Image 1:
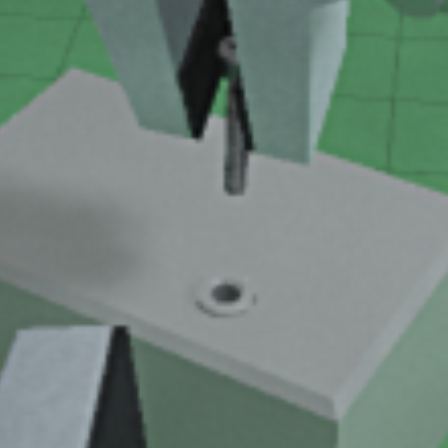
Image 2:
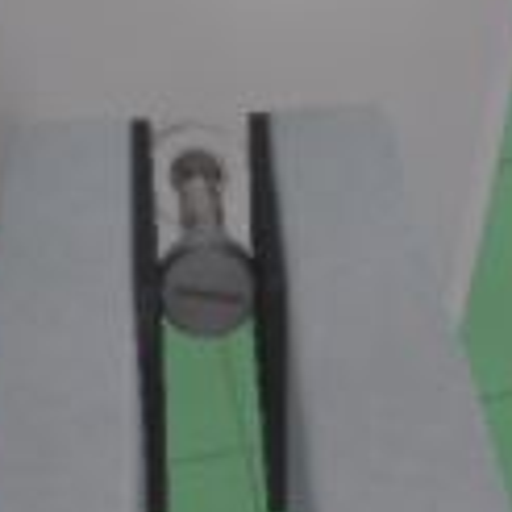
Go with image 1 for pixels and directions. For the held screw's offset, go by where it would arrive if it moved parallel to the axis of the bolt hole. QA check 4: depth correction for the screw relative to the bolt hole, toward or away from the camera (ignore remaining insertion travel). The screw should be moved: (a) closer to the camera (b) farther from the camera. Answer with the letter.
a

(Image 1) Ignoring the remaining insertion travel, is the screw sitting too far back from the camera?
Yes.

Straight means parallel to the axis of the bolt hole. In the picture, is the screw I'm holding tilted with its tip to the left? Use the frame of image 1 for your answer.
Yes

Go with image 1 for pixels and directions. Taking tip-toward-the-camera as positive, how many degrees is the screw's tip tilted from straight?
-5 degrees

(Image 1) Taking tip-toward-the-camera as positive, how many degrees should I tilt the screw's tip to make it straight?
5 degrees

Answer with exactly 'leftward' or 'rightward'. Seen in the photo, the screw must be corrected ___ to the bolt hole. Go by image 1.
leftward
